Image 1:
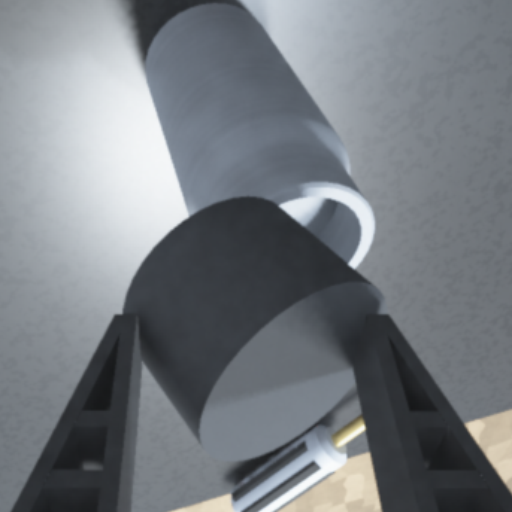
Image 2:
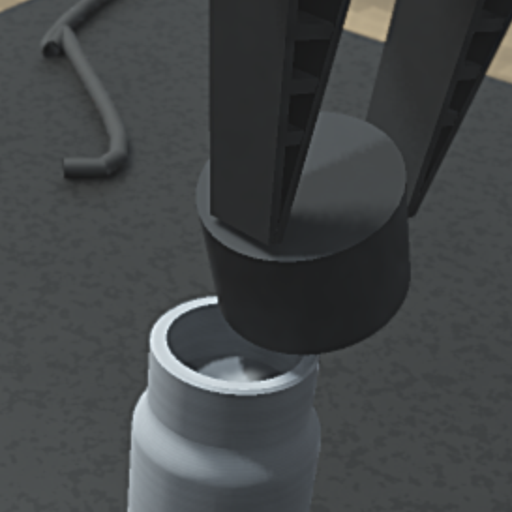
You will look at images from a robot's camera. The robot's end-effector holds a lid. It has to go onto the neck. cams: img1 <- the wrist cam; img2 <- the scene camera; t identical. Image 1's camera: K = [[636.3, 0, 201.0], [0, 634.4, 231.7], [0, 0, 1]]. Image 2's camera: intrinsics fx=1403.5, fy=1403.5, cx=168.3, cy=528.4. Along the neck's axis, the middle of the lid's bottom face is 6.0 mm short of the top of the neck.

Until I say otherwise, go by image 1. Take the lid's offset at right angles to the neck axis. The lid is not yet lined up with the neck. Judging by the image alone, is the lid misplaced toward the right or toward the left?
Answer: Toward the left

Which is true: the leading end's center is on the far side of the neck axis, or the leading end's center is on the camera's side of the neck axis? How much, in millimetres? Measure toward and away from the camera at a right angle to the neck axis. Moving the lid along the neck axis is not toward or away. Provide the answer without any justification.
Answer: 7 mm to the camera's side

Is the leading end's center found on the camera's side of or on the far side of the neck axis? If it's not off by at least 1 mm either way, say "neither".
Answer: camera's side

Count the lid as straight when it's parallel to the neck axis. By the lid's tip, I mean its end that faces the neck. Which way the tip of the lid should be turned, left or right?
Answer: It should be turned to the right.

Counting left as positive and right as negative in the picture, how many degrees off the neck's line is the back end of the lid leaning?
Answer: -19°
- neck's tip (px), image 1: [298, 249]
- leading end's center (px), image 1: [212, 282]
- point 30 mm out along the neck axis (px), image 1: [363, 382]
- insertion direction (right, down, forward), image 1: [-0.21, -0.65, 0.73]
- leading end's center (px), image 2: [312, 280]
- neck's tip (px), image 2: [235, 341]
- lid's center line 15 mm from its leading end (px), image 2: [304, 220]
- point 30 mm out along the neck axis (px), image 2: [252, 186]
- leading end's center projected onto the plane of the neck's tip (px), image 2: [308, 309]
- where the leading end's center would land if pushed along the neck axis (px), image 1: [204, 258]

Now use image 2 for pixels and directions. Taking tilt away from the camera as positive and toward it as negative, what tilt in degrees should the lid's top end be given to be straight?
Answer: +17°

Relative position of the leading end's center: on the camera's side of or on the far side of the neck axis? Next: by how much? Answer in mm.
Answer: 13 mm to the far side

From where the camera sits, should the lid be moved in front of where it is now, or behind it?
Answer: in front
